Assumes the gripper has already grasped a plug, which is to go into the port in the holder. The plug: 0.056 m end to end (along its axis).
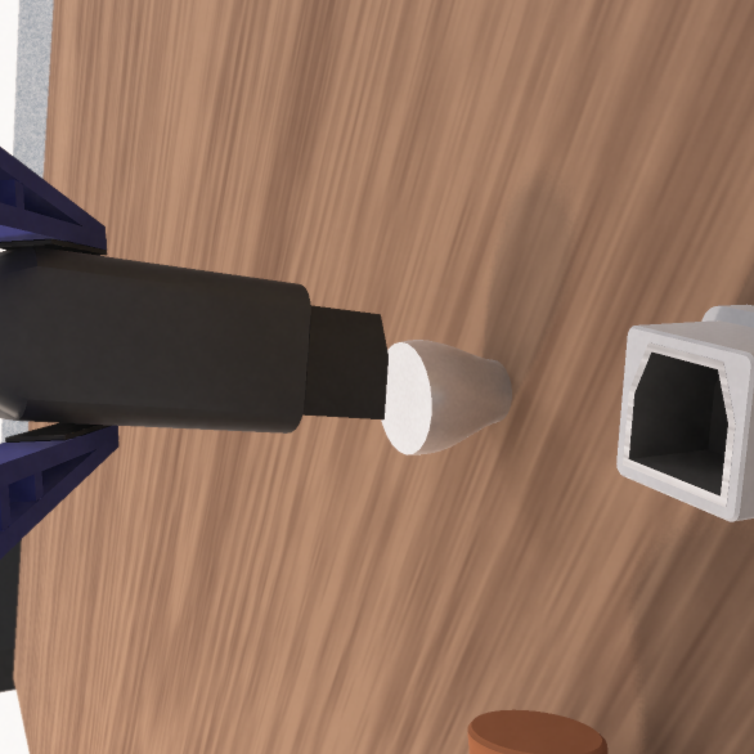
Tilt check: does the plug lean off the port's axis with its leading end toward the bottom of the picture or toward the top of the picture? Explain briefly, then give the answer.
Leading end at (354, 366)
30 mm back along its center line: (160, 348)
If it were straight, that would be at (145, 380)
The difference has a component of 28.9 px toward the top of the picture
At about 7.89 px/mm, that's 28.9 / 7.89 = 3.7 mm
Its rear end leans asin(3.7 / 30) = 7° that way, so its leading end points toward the bottom of the picture
Final answer: down
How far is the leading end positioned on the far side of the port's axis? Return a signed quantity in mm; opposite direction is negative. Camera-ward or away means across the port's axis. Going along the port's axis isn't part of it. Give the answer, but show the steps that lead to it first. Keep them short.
Leading end at (354, 366), port at (678, 419)
Gap along the axis ≈ 28.7 mm
Pushed straight in, it lands at (524, 354)
Its miss has a component of 145.6 px to the far side
Scale that way ≈ 4.58 px/mm
Offset = 145.6 / 4.58 = 31.8 mm
Final answer: +31.8
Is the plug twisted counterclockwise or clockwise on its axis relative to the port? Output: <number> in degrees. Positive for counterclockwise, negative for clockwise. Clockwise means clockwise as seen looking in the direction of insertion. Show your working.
Across its leading end, its midline runs from (350, 417) to (357, 315)
Matched to the port, that would run from (345, 415) to (363, 316)
So it's rolled about 10° counterclockwise
Final answer: +10
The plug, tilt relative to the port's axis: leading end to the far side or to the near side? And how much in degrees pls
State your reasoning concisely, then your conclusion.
If it were straight, the plug would be seen about 64° from end-on
It's seen about 54° from end-on
Its rear end leans 64 - 54 = 10° to the near side, so its leading end points to the far side
Final answer: far side, 10°
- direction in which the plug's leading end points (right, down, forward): [0.81, 0.06, 0.58]
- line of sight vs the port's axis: 48°
